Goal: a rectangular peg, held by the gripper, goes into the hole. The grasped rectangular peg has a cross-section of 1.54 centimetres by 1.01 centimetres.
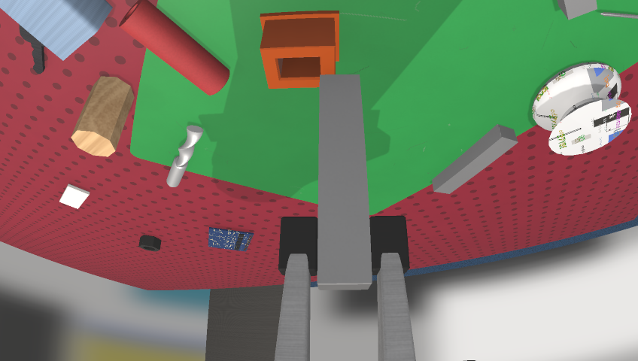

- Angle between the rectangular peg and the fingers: 0°

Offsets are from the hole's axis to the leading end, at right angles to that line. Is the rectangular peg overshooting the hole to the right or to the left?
right
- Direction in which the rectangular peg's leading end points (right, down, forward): [0.01, -0.89, 0.46]
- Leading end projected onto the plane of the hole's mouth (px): [339, 76]
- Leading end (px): [339, 82]
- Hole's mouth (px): [299, 69]

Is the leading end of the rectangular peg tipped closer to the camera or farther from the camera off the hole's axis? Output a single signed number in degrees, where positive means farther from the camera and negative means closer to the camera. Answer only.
0
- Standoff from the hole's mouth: 3.7 mm

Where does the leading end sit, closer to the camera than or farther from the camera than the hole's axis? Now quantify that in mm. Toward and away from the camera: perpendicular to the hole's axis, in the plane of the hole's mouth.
3.8 mm farther
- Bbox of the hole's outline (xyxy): [277, 58, 320, 79]
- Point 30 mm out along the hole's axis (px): [295, 130]
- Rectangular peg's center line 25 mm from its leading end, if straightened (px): [341, 133]
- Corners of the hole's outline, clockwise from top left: [277, 59], [319, 58], [320, 78], [280, 79]
